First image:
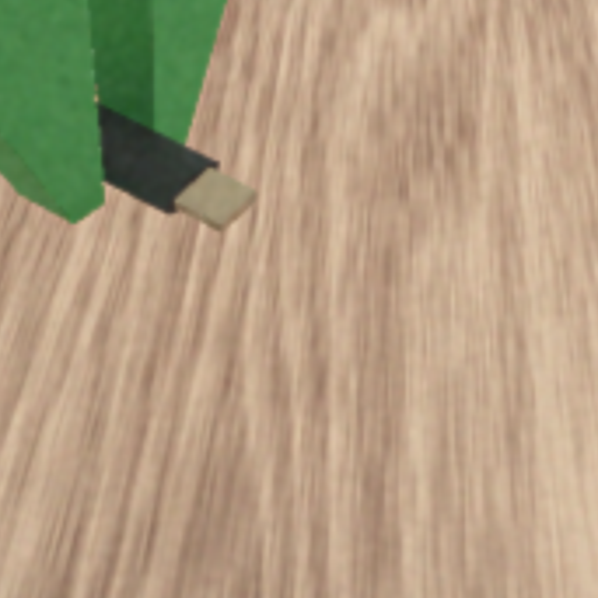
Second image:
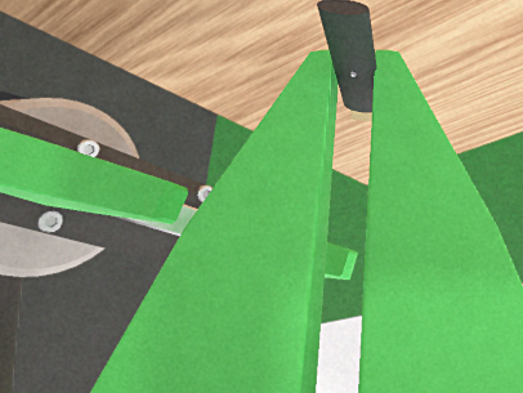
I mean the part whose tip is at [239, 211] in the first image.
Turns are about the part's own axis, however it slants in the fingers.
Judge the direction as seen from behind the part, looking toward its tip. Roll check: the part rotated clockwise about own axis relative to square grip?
Yes

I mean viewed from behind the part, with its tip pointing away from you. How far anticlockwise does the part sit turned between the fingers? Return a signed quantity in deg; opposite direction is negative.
-8

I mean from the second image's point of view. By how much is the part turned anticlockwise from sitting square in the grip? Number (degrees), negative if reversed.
-8
